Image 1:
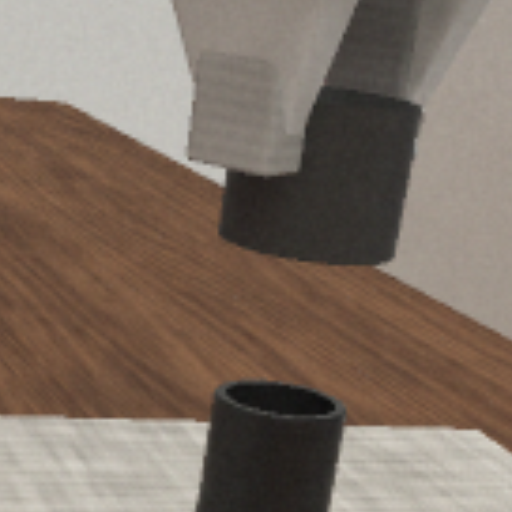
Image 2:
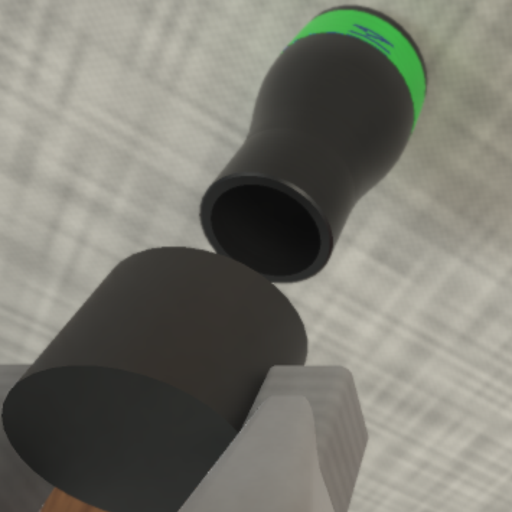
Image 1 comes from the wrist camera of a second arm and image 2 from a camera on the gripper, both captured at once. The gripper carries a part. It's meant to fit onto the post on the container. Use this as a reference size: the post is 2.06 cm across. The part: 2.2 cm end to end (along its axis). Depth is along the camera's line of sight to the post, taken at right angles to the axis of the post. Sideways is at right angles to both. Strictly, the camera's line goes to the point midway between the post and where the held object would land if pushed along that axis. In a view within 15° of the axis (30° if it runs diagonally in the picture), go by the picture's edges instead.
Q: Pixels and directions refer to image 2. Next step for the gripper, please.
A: It's lined up and straight, so push it straight on.
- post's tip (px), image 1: (280,398)
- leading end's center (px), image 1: (305,245)
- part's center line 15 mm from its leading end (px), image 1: (322,141)
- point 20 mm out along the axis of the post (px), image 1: (301,269)
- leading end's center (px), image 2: (208,327)
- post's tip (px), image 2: (266,232)
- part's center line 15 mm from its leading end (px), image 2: (159,409)
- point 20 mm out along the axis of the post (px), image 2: (218,310)
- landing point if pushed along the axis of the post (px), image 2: (266,232)
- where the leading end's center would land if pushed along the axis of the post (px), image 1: (280,398)
